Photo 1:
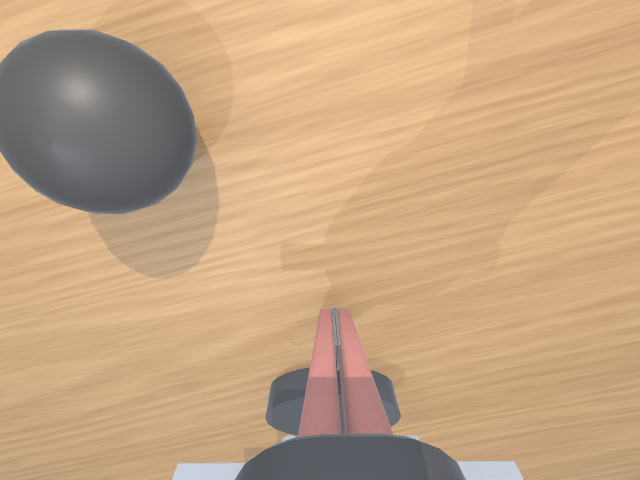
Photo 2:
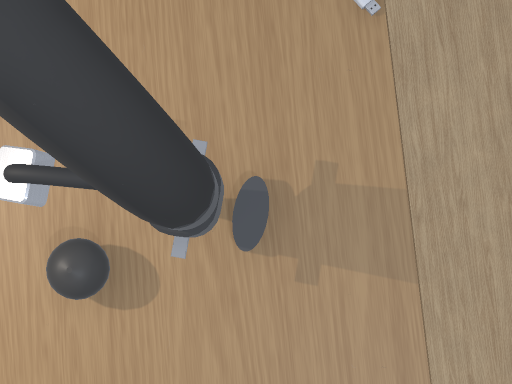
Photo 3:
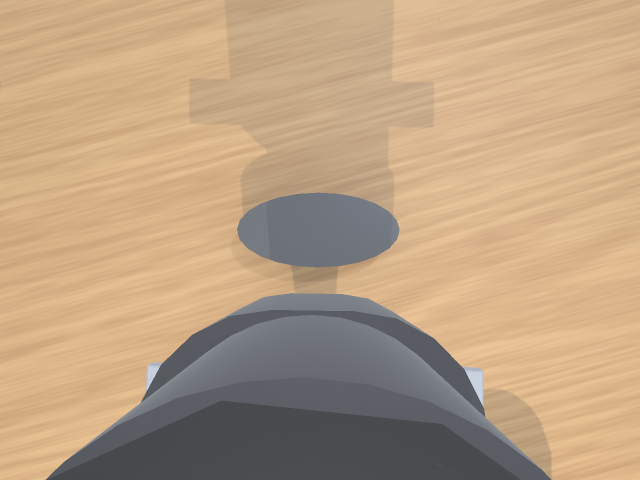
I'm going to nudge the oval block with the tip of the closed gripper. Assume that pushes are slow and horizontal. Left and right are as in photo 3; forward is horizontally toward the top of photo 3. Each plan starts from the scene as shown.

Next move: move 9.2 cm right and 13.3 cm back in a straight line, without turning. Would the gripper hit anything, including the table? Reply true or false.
true

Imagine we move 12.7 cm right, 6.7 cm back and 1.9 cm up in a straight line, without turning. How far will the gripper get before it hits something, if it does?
All the way

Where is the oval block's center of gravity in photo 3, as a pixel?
(318, 231)

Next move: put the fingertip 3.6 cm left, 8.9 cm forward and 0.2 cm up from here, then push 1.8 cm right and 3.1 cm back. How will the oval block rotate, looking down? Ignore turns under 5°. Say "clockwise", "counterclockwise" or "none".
counterclockwise

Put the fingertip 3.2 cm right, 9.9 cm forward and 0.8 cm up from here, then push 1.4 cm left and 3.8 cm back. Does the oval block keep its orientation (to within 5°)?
No

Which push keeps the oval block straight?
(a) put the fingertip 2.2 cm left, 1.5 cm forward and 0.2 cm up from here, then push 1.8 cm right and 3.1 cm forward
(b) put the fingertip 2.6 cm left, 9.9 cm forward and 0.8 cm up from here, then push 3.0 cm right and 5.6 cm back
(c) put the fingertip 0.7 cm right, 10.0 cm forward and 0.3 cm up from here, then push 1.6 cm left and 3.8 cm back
(a)

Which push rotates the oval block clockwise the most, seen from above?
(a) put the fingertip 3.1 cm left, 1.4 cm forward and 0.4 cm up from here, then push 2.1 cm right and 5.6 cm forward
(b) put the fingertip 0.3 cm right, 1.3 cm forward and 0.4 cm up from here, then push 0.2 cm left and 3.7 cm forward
(a)

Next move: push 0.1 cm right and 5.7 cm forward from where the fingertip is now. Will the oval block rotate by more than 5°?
No

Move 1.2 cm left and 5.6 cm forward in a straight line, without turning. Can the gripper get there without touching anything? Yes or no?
No

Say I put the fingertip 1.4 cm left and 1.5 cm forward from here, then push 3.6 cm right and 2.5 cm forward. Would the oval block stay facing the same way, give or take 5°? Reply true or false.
false

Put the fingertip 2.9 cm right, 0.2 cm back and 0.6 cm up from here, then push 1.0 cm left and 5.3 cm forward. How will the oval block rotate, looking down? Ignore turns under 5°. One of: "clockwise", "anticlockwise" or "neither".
anticlockwise

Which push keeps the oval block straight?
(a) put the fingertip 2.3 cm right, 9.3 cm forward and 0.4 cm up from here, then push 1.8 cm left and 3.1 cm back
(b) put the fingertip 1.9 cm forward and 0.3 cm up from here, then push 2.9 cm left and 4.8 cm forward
(a)

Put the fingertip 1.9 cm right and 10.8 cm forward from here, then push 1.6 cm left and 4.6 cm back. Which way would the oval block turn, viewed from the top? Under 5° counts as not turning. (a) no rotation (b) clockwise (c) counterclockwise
a

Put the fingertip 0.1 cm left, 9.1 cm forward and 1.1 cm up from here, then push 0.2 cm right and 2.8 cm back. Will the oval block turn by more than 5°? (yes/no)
no
